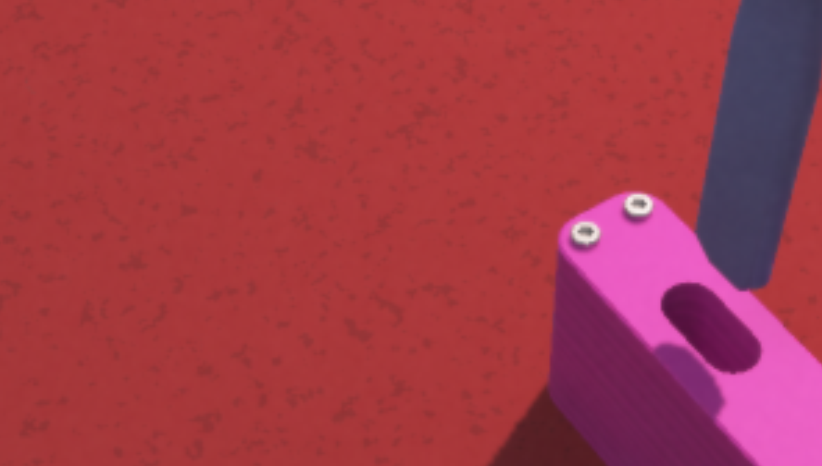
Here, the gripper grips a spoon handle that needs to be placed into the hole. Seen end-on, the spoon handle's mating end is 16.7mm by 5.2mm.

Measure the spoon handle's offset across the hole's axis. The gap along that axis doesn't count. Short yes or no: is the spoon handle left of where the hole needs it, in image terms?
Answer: No
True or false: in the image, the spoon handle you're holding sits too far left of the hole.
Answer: False
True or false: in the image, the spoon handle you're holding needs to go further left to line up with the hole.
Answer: True
